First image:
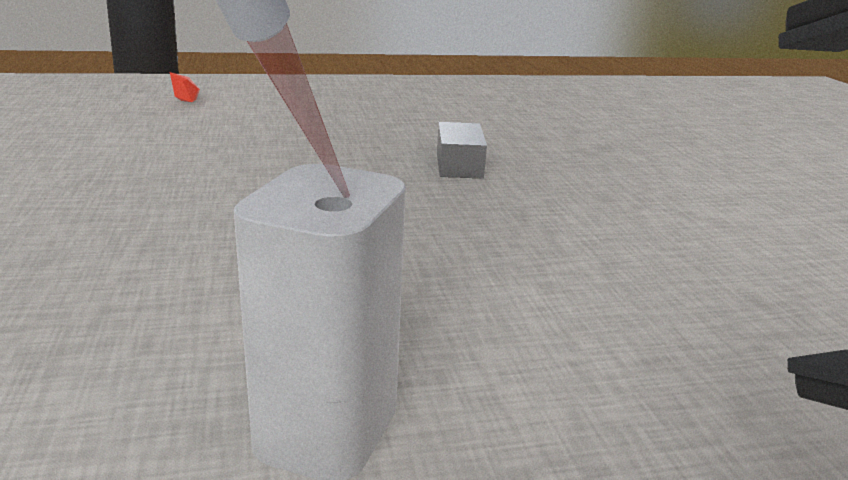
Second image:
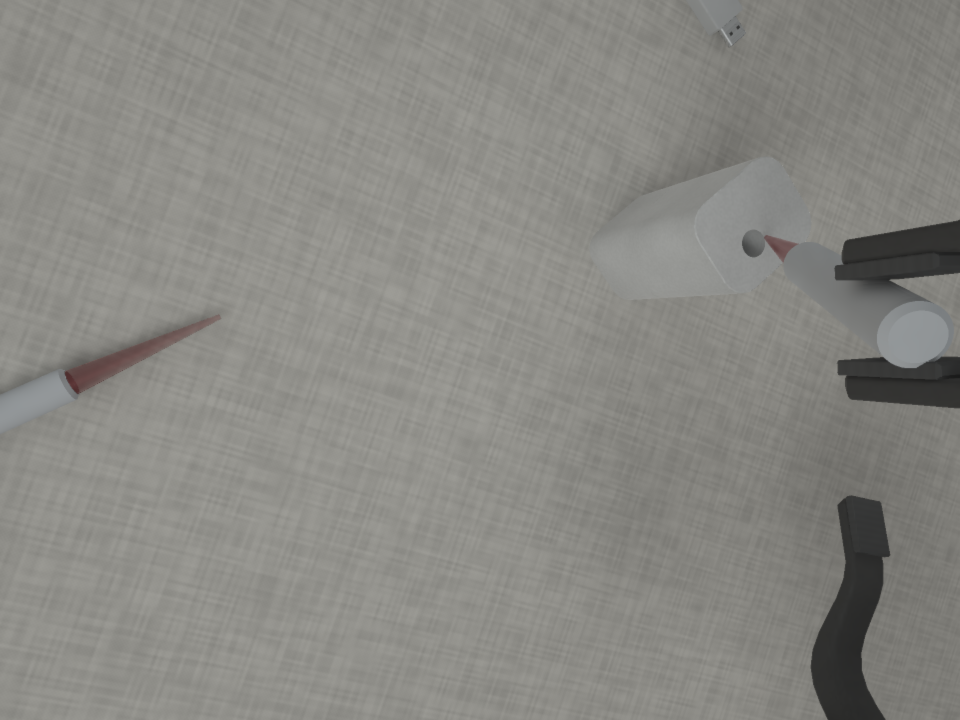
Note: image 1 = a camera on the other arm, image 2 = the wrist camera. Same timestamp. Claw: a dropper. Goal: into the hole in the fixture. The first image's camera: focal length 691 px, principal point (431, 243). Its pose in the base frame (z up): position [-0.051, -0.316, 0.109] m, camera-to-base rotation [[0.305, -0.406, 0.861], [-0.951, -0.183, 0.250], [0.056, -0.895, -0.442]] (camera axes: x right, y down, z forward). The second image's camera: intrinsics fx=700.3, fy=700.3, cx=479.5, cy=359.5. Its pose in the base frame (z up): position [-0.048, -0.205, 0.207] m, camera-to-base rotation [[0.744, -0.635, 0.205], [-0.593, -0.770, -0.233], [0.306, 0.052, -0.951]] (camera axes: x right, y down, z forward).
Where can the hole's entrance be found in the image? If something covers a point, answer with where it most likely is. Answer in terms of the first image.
(333, 203)
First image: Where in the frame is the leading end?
(346, 195)
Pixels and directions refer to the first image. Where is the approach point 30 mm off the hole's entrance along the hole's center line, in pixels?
(332, 40)
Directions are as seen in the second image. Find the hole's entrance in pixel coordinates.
(753, 243)
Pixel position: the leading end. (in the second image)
(766, 237)
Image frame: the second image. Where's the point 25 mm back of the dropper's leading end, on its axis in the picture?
(789, 252)
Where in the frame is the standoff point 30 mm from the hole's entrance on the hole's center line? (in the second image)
(848, 228)
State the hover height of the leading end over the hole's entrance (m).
0.0005
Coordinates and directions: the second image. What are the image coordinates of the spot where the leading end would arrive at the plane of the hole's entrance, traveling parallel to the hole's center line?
(765, 237)
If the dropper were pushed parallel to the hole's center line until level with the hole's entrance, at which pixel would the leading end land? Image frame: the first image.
(346, 197)
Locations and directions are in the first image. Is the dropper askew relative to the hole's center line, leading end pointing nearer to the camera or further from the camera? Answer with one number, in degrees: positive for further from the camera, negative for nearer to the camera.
27
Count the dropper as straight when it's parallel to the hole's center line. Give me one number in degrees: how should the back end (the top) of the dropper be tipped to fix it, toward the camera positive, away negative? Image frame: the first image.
-27°
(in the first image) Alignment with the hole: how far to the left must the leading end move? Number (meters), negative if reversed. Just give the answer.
0.0025
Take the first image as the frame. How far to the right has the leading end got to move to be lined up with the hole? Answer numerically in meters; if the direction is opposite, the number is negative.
-0.0025
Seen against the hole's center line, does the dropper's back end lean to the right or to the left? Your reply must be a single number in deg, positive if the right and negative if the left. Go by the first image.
-18
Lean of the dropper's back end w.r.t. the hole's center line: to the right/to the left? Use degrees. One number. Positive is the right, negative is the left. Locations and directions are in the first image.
-18
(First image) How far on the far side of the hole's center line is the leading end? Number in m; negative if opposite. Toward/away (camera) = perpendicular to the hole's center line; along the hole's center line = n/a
0.0030
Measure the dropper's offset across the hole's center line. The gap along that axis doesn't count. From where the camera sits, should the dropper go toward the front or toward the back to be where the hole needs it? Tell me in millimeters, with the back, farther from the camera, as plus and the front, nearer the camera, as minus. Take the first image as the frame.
-3.0 mm
